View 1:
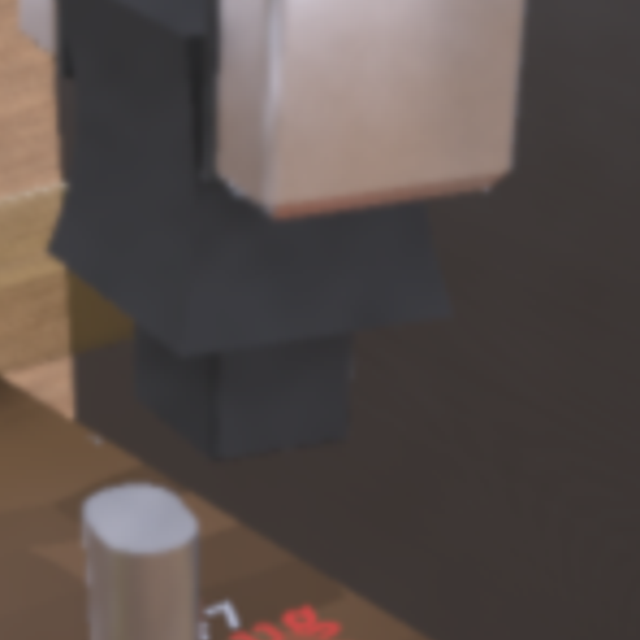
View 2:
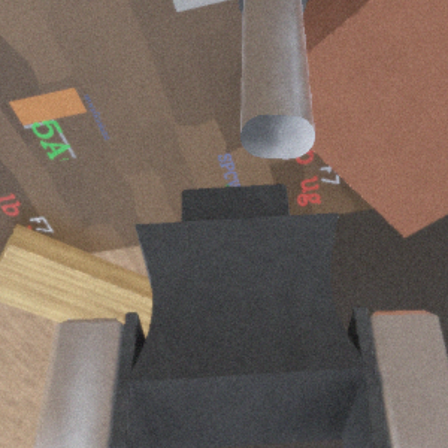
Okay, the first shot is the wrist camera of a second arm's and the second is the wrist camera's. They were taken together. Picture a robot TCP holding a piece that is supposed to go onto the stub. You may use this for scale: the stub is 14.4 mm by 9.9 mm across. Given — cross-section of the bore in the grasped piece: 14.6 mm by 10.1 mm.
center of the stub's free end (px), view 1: (140, 518)
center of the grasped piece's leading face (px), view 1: (239, 418)
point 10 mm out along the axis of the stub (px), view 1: (135, 427)
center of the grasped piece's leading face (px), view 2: (234, 213)
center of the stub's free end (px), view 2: (277, 137)
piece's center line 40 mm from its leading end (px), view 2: (248, 409)
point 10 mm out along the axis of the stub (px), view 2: (278, 171)
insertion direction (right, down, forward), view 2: [0.02, -0.80, 0.60]
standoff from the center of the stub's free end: 12.9 mm
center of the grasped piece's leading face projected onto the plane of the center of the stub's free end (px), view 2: (236, 168)
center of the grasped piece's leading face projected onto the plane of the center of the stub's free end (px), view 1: (242, 536)

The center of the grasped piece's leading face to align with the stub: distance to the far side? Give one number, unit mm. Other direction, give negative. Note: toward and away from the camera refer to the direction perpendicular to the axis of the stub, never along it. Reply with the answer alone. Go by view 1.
4.6

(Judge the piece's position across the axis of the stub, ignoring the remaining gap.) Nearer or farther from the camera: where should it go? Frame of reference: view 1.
farther

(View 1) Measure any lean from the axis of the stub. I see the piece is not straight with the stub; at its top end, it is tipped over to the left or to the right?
It is tipped to the right.

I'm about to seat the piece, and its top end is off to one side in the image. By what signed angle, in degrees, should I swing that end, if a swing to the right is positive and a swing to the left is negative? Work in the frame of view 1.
-2.4°

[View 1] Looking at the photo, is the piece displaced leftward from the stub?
No

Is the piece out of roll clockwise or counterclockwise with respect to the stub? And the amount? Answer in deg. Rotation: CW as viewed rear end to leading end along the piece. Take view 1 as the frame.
counterclockwise, 3.6 deg

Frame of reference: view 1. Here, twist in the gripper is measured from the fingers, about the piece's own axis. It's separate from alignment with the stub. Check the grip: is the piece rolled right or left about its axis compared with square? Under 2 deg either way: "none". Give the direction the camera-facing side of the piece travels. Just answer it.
none

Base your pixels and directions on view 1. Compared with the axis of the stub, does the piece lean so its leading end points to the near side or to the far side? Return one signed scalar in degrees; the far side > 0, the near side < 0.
-5.4

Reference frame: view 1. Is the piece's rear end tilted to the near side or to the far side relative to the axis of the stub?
far side

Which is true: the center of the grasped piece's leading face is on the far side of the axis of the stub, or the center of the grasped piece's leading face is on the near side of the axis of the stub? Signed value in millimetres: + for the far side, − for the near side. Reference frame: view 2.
7.4
